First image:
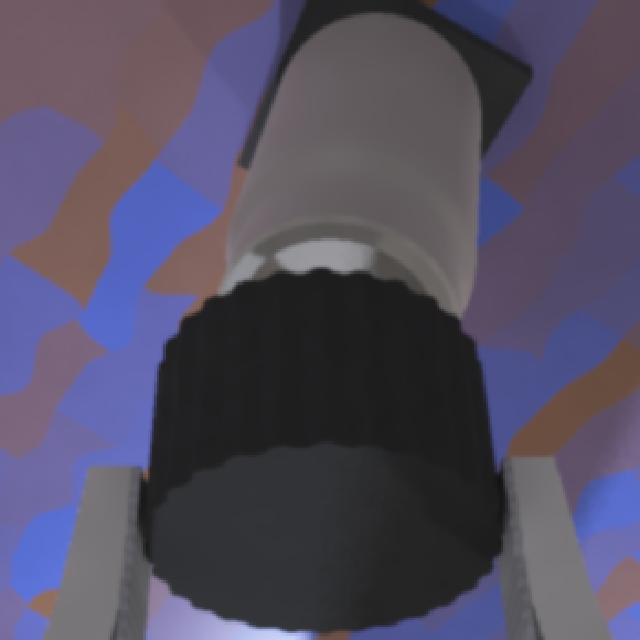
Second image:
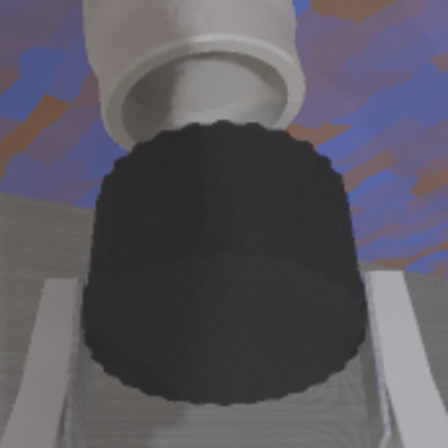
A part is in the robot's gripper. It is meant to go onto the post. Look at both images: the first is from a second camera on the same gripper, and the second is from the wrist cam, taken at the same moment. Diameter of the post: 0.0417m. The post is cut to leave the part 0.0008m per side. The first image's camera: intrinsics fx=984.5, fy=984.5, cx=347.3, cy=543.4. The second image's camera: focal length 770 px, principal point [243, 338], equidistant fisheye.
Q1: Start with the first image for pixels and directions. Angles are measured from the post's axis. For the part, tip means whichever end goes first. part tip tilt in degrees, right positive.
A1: -10
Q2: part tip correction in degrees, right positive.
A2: 10
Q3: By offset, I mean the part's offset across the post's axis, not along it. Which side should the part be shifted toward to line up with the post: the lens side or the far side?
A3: the far side
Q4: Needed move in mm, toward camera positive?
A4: -5 mm
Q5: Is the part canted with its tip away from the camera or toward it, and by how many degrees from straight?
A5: Tip toward the camera, 9°
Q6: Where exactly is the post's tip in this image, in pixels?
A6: [337, 330]
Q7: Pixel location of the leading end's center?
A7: [320, 390]
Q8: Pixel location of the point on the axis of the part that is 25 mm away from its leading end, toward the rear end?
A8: [324, 530]
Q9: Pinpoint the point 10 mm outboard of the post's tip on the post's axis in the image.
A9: [330, 366]
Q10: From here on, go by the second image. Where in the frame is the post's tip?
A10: [205, 108]
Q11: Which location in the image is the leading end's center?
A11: [222, 214]
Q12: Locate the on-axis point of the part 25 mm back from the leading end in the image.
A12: [224, 323]
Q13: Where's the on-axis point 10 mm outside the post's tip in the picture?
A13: [212, 148]
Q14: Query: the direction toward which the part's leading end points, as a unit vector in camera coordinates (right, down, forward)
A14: [-0.03, -0.85, 0.53]
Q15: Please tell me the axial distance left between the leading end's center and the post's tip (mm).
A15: 22 mm
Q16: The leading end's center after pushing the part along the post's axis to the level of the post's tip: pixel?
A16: [205, 122]
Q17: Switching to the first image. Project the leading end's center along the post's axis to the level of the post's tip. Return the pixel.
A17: [337, 306]
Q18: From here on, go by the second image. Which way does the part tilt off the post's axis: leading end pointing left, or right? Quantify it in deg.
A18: right, 7°
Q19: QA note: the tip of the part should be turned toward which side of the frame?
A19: Left
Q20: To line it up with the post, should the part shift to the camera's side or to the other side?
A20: the camera's side
